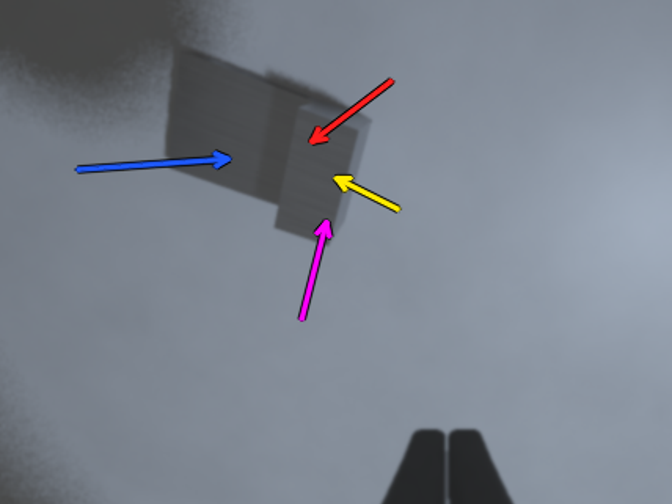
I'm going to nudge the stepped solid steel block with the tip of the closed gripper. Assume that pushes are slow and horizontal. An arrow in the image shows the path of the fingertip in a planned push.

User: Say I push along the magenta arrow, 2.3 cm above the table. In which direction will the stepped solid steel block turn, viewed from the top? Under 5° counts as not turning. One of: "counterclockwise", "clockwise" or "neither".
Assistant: counterclockwise
